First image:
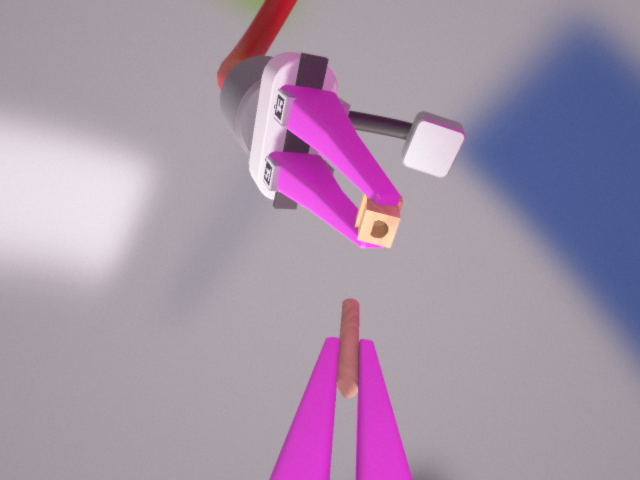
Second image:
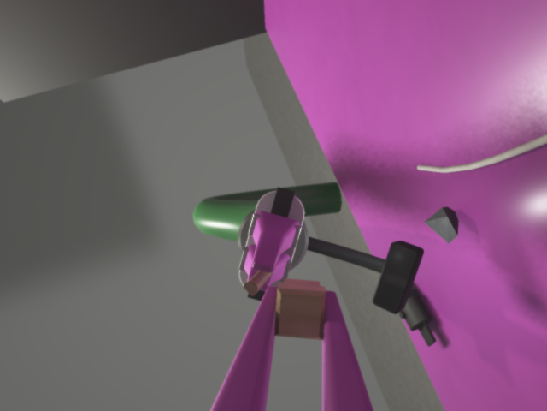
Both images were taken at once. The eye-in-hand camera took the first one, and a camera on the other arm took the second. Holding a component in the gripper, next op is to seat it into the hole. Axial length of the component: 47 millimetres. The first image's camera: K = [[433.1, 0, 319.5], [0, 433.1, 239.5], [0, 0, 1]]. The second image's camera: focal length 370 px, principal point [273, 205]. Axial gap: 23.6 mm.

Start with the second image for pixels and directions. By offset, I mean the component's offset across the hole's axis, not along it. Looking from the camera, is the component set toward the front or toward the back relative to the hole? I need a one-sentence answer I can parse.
It is set toward the back.

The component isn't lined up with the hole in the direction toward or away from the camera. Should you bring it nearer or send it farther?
Nearer

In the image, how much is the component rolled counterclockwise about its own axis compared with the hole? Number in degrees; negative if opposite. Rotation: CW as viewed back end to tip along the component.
+40

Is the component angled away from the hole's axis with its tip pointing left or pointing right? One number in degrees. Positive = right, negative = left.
-4

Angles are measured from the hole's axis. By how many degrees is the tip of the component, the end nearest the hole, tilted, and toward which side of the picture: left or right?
4° to the left

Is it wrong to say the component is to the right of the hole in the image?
Yes
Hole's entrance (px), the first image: [378, 229]
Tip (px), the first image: [350, 306]
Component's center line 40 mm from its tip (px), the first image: [346, 372]
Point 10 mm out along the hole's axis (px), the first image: [378, 240]
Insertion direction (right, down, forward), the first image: [0.11, -0.46, 0.88]
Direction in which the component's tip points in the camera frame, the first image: [0.09, -0.39, 0.91]
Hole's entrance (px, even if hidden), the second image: [301, 296]
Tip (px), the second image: [250, 288]
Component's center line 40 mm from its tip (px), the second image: [265, 272]
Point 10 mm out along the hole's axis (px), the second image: [301, 290]
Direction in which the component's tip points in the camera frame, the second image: [-0.17, 0.02, -0.99]
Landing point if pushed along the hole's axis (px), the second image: [242, 302]
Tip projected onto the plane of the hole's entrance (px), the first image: [353, 275]
